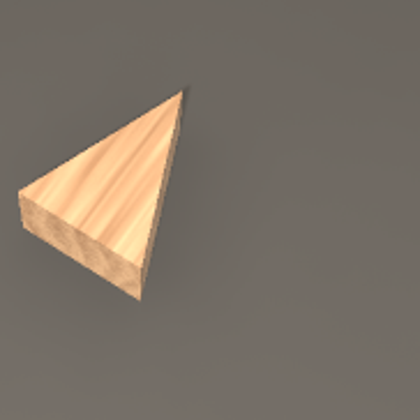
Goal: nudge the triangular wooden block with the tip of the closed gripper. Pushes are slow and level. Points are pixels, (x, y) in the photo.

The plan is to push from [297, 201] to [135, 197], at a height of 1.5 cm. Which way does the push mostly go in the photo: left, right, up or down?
left

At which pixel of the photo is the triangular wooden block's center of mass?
[114, 199]

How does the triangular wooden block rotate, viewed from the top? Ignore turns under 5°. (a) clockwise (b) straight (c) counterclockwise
b
